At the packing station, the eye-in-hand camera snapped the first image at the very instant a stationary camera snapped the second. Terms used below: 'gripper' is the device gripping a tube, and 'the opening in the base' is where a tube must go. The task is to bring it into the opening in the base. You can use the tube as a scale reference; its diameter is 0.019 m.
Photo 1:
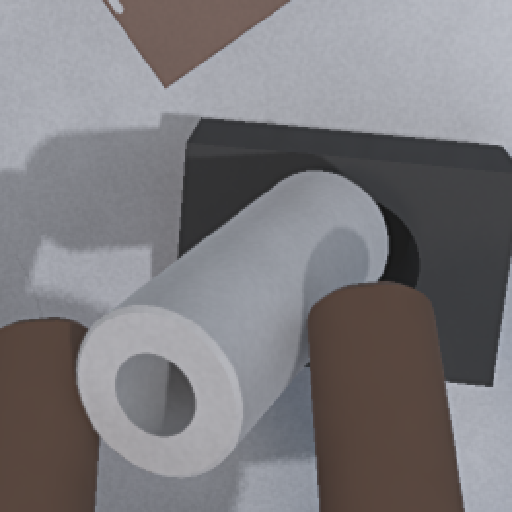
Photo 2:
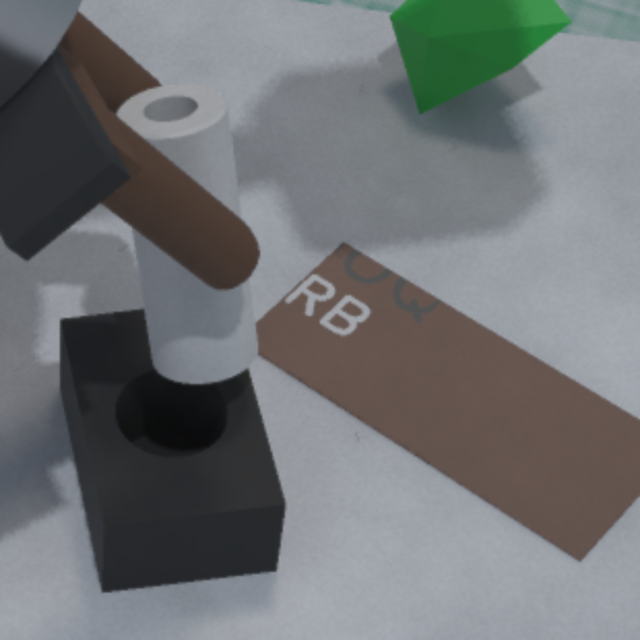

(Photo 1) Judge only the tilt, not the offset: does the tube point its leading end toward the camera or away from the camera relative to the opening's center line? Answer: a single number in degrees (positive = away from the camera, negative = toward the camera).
-4

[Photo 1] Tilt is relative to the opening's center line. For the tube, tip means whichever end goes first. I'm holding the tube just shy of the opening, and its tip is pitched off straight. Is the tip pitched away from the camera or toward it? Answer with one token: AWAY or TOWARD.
TOWARD

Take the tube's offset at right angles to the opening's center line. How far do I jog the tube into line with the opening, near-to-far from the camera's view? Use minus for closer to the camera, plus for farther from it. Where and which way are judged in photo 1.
+7 mm

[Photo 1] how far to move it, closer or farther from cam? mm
farther, 7 mm

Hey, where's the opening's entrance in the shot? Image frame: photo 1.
(348, 265)

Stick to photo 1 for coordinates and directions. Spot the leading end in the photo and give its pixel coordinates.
(321, 237)

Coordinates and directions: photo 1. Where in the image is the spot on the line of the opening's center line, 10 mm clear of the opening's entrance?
(349, 286)

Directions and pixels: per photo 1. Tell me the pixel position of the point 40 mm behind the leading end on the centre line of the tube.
(195, 356)

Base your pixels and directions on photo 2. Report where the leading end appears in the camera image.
(205, 353)

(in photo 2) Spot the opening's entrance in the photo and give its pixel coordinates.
(171, 412)

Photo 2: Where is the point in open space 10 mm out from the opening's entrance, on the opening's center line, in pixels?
(173, 378)

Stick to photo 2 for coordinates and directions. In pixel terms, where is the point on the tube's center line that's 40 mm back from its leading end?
(177, 158)

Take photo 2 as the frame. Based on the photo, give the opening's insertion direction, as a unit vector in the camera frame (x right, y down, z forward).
[0.05, 0.64, 0.76]

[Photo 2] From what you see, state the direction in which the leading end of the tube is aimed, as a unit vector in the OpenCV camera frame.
[0.19, 0.84, 0.51]

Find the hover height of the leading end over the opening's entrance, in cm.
1.0 cm

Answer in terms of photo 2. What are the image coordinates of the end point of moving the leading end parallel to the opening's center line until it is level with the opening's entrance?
(202, 388)

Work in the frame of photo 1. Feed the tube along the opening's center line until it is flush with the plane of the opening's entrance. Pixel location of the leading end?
(321, 219)
